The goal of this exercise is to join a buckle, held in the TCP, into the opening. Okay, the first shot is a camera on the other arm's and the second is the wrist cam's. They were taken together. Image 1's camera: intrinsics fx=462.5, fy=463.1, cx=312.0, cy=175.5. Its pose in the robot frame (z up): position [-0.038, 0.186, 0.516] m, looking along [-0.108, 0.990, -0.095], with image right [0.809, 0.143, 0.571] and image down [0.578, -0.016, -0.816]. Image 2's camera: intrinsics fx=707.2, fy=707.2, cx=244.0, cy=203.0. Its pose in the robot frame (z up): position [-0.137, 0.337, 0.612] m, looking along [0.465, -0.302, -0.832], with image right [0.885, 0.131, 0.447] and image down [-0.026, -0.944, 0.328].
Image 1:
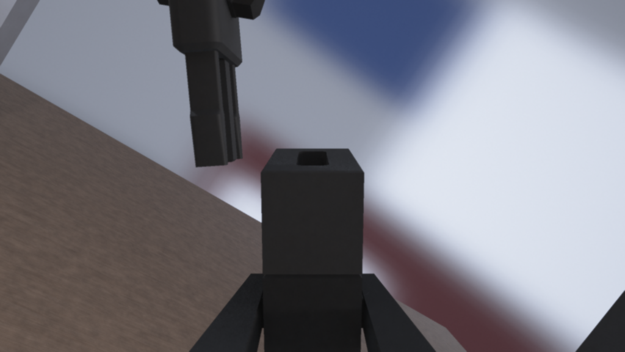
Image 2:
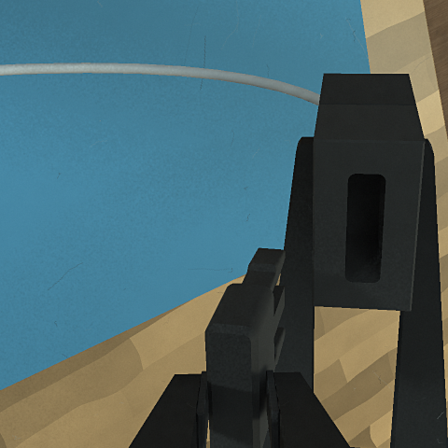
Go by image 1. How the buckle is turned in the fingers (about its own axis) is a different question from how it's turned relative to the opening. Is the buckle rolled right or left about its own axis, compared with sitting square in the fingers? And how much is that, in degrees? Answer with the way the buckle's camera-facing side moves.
right, 1 degree
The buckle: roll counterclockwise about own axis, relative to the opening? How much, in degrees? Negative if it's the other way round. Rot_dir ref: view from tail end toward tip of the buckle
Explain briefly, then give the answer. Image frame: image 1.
Across its tip, its midline runs from (207, 163) to (235, 161)
Matched to the opening, that would run from (207, 163) to (235, 161)
So it's rolled about 0°
So: 0
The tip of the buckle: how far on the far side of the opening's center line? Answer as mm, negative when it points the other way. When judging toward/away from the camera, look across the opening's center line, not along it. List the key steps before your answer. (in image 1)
Image 1: tip at (221, 162), opening at (312, 157)
Image 2: tip at (271, 293), opening at (364, 230)
Let g be the gap along the axis, d the offset away from image 1's camera, and s the offset to the right in image 1
s ≈ -19.7 mm
In image 1 it looks -1.0 mm out along the axis: 0.99 g + 0.14 d + 0.01 s = -1.0
In image 2 it looks 12.7 mm out along the axis: 0.47 g - 0.88 d - 0.03 s = 12.7
Solving: g = 1.1 mm, d = -13.2 mm
So: -13.2
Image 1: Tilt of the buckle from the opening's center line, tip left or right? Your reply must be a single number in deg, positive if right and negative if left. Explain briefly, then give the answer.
Tip at (221, 162)
30 mm back along its center line: (208, 9)
If it were straight, that would be at (216, 6)
The difference has a component of 9.8 px left
At about 5.24 px/mm, that's 9.8 / 5.24 = 1.9 mm
Its tail end leans asin(1.9 / 30) = 4° that way, so its tip points right
So: 4
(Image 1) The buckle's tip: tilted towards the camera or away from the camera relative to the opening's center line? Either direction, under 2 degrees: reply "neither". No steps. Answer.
towards
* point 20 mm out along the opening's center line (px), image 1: (312, 70)
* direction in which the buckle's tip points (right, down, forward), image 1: [0.07, 0.99, 0.10]
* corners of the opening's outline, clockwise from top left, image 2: (348, 173), (386, 174), (380, 283), (344, 281)
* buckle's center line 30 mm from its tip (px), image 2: (239, 378)
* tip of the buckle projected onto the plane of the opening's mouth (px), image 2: (272, 290)
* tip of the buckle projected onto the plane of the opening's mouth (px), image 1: (221, 167)
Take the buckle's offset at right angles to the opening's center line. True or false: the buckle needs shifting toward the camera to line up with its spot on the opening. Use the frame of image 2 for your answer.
True
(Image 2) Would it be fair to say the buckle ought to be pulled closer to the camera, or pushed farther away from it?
pulled
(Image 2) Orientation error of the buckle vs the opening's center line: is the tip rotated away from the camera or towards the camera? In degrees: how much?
away, 4 degrees
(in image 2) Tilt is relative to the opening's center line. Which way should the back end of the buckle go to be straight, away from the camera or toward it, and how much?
Away from the camera, 4 degrees.
